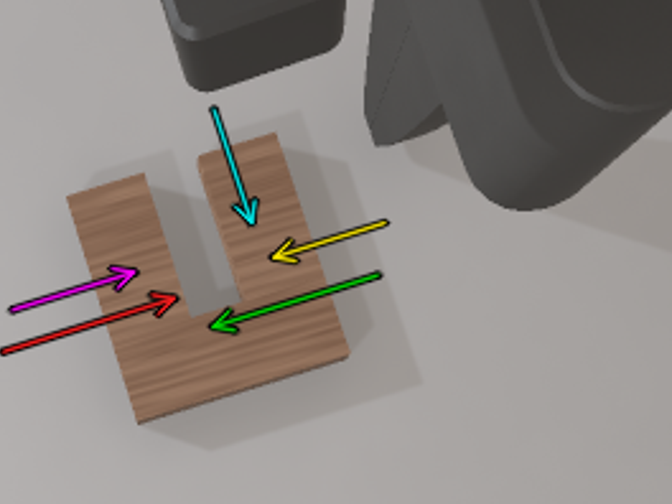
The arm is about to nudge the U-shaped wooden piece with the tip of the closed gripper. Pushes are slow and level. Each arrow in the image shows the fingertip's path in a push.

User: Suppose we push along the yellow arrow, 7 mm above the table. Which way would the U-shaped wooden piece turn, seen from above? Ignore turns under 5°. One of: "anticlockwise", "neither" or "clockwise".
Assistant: neither
